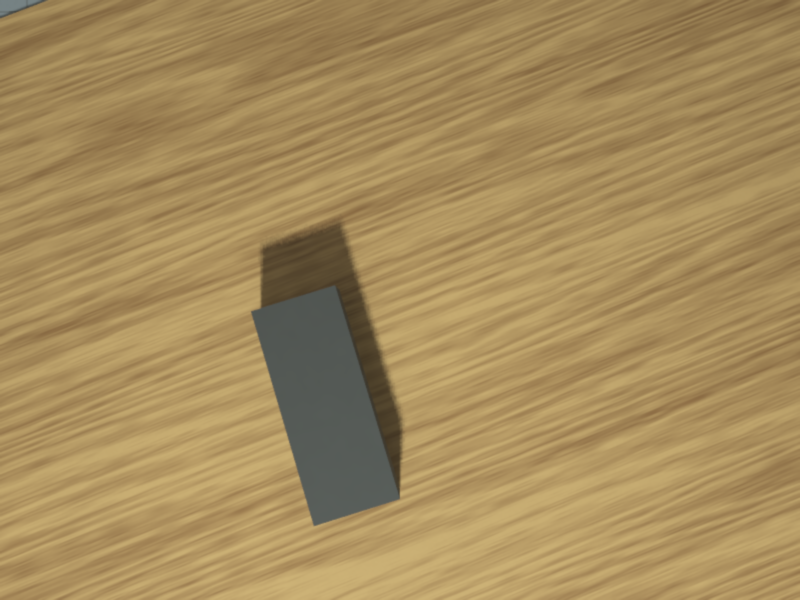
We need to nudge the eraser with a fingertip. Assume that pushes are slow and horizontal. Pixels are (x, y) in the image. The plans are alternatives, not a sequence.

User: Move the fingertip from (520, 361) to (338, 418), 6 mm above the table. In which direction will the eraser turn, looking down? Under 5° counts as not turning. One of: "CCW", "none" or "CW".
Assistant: CW

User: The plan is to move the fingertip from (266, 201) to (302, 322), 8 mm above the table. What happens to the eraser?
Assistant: It slides along with almost no turn.

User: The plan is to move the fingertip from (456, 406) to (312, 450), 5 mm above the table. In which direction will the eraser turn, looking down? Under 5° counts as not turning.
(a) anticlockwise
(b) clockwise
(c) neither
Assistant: b

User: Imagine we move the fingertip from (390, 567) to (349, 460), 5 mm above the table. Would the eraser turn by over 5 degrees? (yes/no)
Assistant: no

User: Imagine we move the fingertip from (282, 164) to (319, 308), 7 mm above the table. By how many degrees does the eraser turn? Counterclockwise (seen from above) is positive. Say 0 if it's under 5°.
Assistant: 0

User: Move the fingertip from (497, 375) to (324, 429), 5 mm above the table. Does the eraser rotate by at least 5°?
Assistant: Yes

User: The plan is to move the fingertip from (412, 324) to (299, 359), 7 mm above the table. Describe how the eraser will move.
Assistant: It slides, and turns counterclockwise by about 40° (seen from above).

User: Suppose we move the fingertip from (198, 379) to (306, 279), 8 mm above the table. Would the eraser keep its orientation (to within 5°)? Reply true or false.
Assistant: false

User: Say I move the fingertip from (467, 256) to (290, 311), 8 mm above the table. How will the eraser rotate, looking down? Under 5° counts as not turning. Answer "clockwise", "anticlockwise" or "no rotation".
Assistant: anticlockwise

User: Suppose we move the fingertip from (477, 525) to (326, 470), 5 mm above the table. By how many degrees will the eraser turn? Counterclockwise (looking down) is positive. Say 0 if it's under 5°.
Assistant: -24
